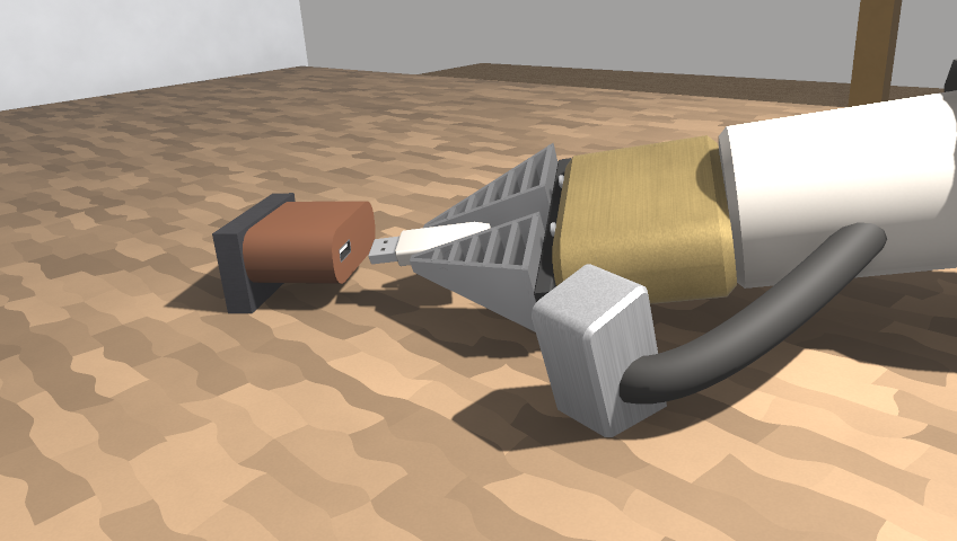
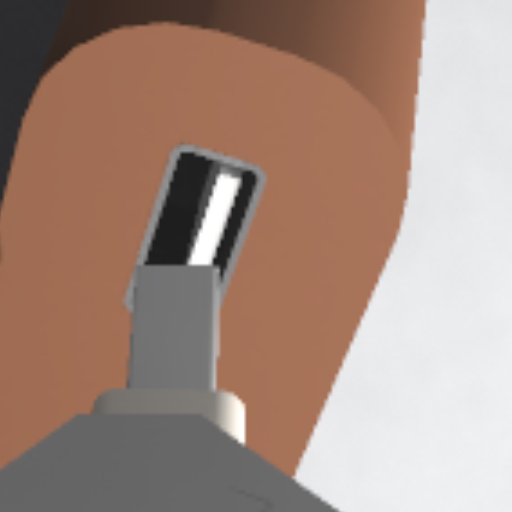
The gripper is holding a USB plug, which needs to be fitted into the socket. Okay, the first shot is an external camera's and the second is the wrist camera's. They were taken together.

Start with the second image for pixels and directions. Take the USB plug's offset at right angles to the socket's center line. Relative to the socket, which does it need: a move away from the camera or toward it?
away
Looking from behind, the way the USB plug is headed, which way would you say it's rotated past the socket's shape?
Counterclockwise.
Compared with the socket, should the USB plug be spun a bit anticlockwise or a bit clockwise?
clockwise
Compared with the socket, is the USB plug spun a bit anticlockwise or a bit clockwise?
anticlockwise
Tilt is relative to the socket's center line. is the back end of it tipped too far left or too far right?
right
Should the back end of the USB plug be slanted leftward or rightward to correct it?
It should be slanted leftward.
